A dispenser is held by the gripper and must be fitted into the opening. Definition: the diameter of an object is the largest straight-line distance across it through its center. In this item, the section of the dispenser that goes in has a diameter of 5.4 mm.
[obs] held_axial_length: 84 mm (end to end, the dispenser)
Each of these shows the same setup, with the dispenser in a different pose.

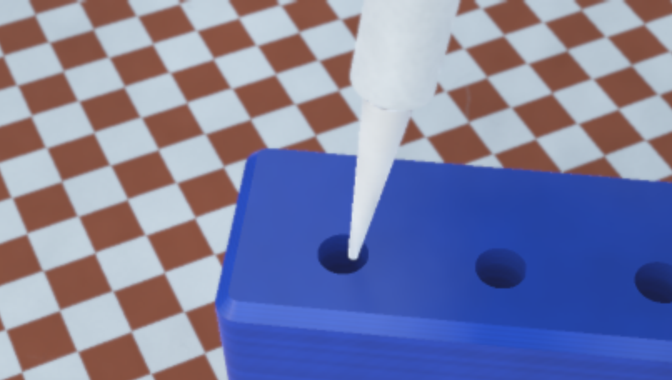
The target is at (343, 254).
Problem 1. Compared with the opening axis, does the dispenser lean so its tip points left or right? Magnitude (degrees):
left, 8.8°
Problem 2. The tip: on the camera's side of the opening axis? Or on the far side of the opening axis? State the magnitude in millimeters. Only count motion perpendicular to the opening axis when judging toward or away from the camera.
camera's side, 1.0 mm
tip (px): (352, 255)
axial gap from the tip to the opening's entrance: 0.9 mm

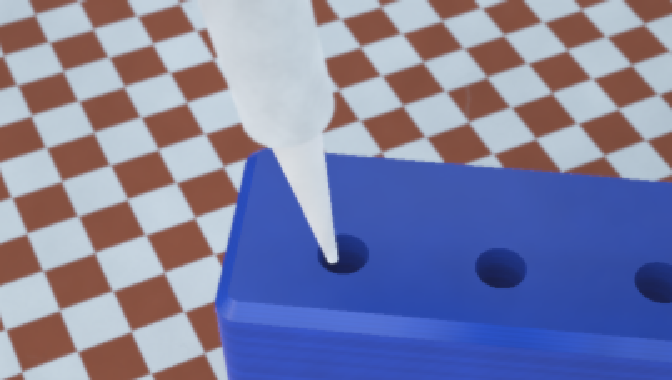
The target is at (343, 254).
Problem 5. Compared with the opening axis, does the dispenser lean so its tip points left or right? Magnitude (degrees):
right, 8.7°
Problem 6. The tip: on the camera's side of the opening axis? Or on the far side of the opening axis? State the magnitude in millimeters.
camera's side, 5.7 mm
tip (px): (332, 259)
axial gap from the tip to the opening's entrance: 6.0 mm

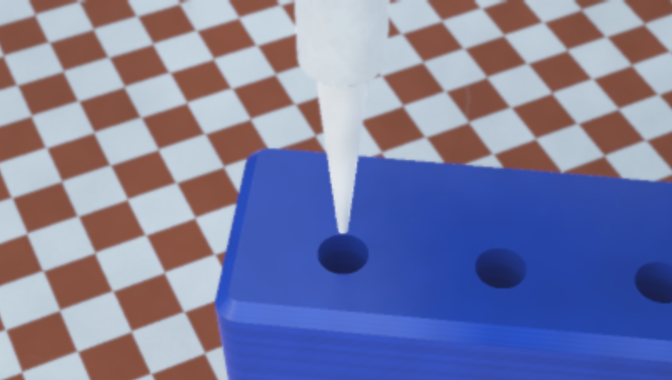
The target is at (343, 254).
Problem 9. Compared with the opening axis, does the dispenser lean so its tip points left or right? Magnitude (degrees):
0.0°
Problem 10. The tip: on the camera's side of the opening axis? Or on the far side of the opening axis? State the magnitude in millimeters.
0.0 mm
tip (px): (343, 229)
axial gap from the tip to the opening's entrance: 4.3 mm

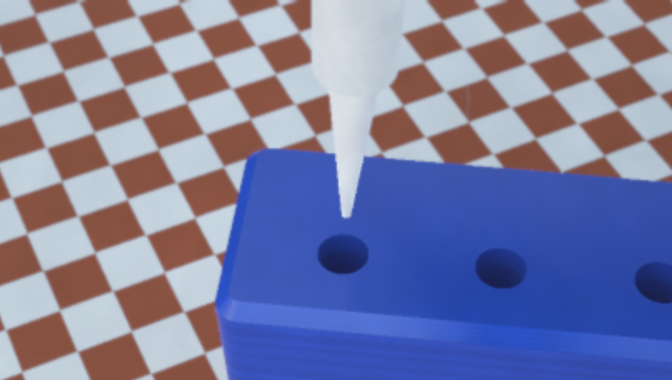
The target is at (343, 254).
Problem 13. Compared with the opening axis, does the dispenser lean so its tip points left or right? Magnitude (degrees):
left, 2.0°
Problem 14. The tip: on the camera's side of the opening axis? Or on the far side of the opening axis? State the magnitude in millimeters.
far side, 4.2 mm
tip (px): (346, 214)
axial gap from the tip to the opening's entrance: 2.3 mm

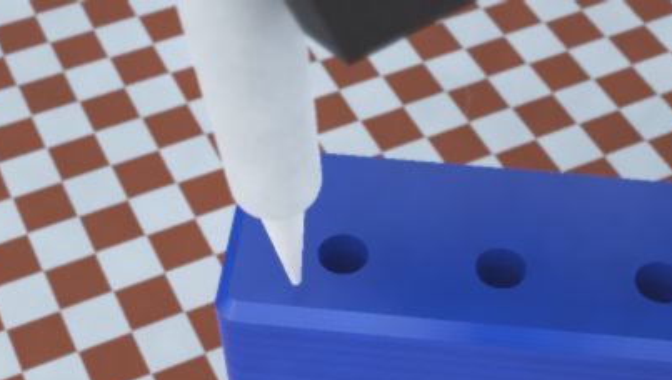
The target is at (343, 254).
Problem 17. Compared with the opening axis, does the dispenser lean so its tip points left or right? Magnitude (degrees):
right, 2.3°
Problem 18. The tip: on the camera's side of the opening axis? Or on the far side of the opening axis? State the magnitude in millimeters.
camera's side, 5.1 mm
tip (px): (295, 280)
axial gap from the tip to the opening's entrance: 1.6 mm
